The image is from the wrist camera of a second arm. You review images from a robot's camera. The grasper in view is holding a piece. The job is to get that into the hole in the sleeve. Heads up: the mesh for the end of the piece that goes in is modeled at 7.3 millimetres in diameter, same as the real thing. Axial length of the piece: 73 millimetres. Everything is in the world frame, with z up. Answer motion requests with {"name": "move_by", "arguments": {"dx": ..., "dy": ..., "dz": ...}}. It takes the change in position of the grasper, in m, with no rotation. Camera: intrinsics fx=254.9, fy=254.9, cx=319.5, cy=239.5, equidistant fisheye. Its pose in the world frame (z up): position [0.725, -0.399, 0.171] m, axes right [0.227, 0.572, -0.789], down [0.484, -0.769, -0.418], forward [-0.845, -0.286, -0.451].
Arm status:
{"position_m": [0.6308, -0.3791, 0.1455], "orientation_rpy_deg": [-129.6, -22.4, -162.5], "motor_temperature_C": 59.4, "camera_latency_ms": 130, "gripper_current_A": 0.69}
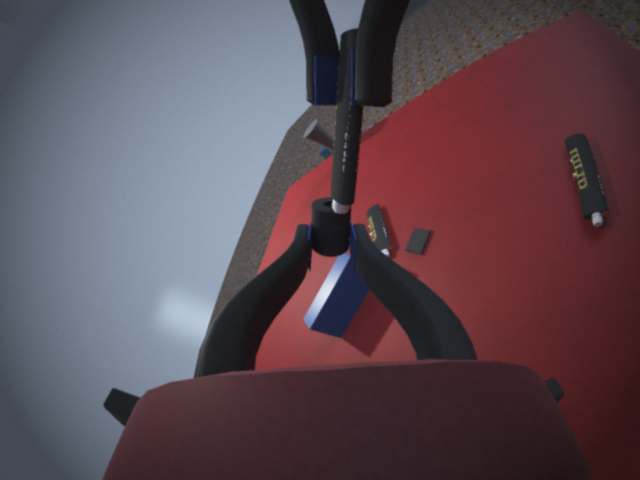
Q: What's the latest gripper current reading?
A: 0.69 A
